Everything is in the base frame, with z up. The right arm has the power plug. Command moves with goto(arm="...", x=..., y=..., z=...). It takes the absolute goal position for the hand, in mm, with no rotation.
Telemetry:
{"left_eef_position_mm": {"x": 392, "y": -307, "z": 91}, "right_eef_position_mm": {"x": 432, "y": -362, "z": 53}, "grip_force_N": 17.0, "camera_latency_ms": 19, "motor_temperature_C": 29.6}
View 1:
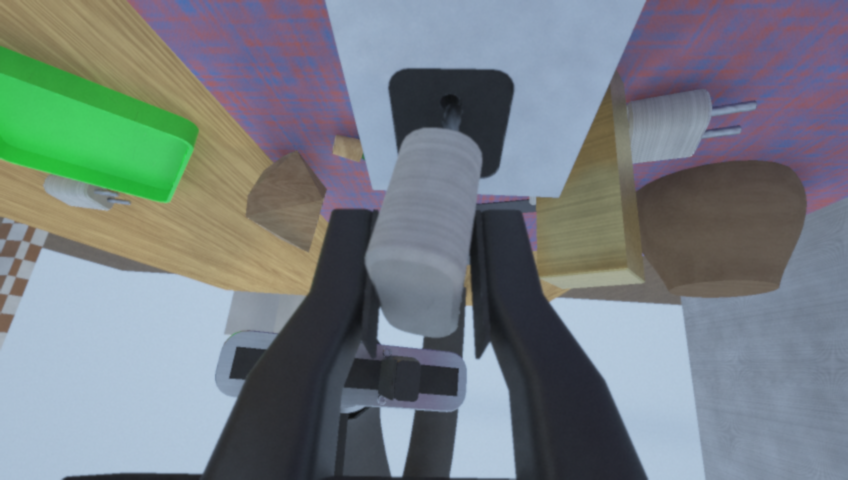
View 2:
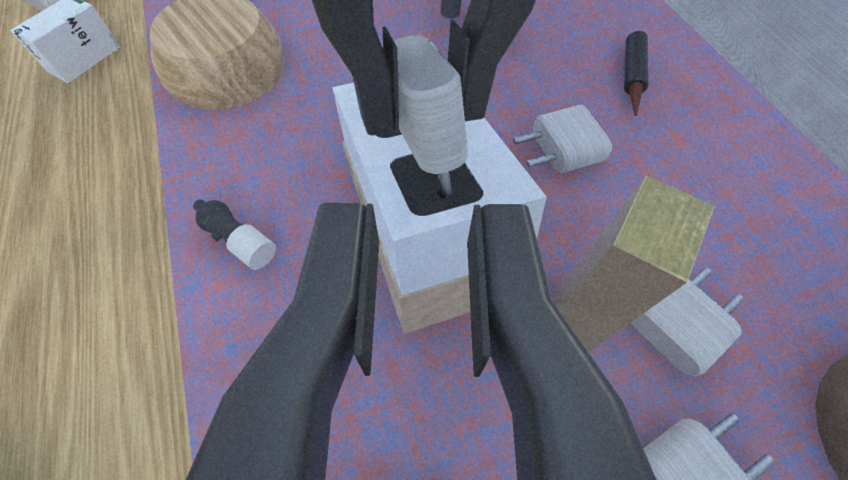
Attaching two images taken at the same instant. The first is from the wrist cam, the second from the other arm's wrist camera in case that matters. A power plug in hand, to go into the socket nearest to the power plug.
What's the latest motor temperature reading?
29.6 C
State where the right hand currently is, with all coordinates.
{"x": 432, "y": -362, "z": 53}
